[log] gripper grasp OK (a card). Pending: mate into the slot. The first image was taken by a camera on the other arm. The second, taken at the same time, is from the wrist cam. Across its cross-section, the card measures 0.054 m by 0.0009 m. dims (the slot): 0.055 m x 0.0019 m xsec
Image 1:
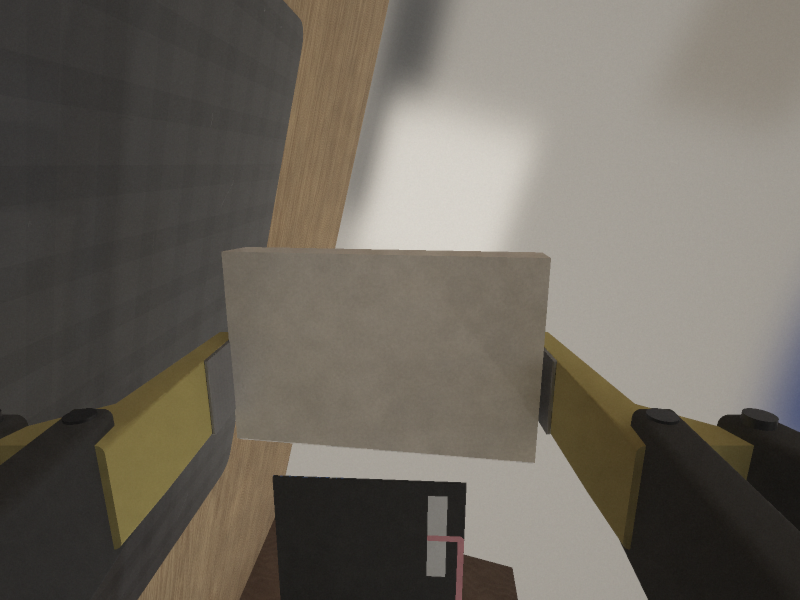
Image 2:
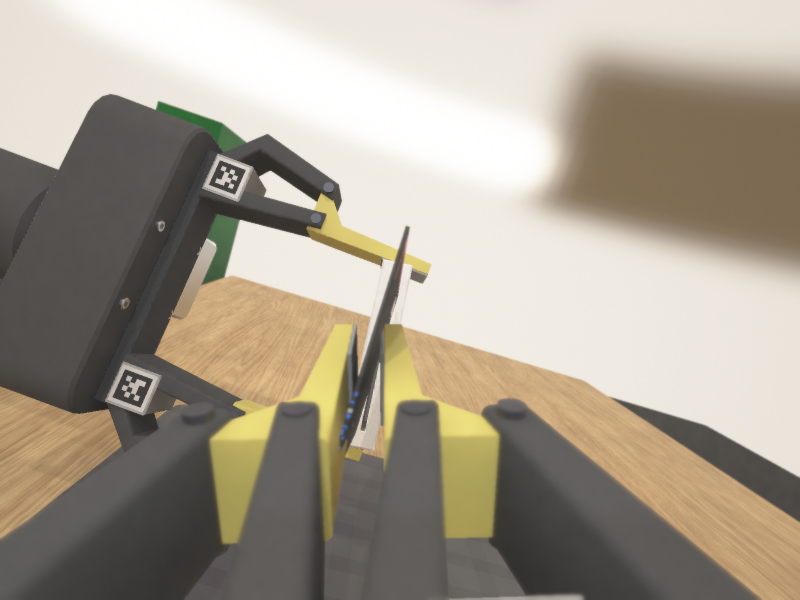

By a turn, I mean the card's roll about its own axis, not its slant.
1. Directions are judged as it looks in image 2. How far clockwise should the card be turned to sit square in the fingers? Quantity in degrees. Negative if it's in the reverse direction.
-17.5
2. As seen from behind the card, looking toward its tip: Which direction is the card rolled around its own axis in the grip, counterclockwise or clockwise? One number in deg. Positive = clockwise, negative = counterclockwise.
17.5
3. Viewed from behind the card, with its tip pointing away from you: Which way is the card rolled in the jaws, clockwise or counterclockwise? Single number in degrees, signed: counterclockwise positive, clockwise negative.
-17.5
